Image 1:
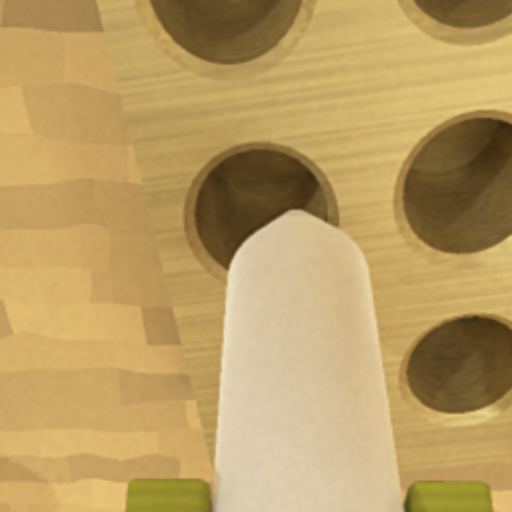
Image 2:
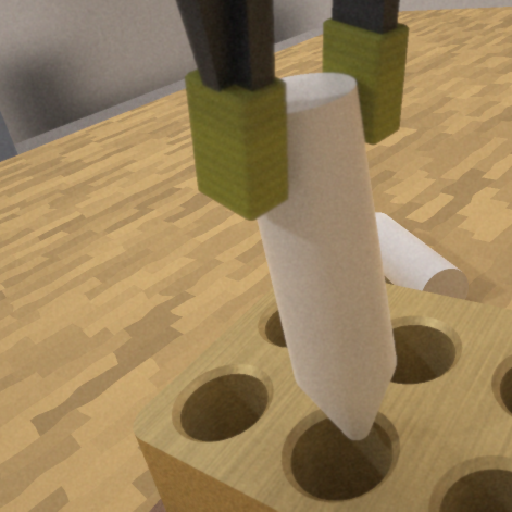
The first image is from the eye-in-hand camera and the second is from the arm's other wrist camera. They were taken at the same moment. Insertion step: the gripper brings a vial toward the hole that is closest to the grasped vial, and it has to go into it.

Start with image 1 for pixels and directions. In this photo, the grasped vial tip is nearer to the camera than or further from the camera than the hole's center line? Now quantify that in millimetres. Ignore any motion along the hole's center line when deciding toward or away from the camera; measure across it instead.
Further, 0.5 mm

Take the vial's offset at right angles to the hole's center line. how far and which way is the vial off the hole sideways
6.7 mm right

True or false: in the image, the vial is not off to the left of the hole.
True

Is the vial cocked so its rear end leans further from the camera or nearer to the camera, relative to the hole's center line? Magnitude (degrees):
Further, 1 degree

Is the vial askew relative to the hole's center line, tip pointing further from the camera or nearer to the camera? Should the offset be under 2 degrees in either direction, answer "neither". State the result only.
neither
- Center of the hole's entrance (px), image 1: (261, 222)
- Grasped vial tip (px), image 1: (296, 225)
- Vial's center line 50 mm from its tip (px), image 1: (302, 384)
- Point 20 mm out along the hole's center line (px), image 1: (260, 275)
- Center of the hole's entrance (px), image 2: (340, 448)
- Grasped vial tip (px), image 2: (357, 430)
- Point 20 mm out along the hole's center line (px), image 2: (325, 387)
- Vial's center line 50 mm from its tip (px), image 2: (325, 266)
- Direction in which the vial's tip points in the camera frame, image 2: [0.17, 0.90, 0.41]
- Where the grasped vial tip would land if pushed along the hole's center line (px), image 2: (357, 431)
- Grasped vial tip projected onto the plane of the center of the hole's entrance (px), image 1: (296, 224)
